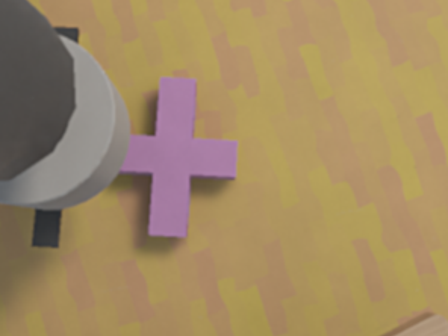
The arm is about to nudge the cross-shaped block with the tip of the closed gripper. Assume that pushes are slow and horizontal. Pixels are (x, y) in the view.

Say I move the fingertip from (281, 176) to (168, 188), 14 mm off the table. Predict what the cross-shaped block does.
It slides, and turns clockwise by about 25° (seen from above).
